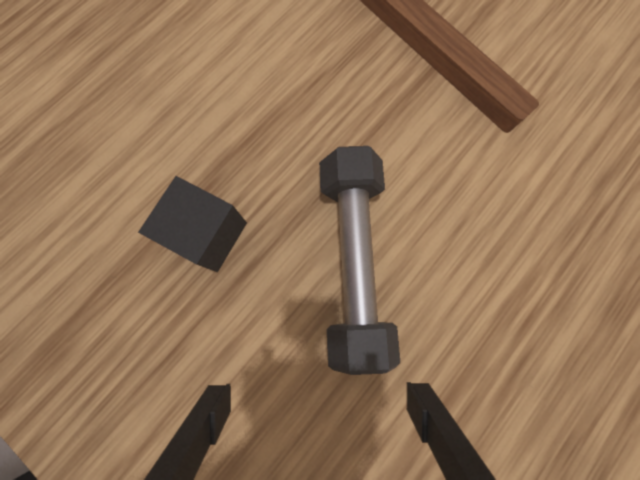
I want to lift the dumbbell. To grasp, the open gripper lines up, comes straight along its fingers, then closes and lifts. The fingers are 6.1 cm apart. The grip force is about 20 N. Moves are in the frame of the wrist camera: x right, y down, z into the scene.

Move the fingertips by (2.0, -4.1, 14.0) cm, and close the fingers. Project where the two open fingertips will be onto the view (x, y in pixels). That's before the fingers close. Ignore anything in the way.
(305, 257) and (383, 256)

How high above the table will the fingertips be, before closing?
1.7 cm

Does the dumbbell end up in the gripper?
Yes

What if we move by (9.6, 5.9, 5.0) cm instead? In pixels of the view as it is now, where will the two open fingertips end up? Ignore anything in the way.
(450, 466) and (570, 465)

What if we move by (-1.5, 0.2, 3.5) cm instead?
(218, 364) and (352, 363)

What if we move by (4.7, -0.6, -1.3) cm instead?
(373, 398) and (571, 396)

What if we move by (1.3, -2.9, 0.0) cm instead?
(269, 313) and (444, 312)

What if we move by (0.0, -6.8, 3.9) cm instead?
(254, 210) and (383, 210)

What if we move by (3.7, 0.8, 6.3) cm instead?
(332, 355) and (444, 354)

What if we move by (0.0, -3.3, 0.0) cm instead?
(231, 302) and (406, 301)

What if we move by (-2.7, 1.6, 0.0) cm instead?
(154, 444) and (329, 442)
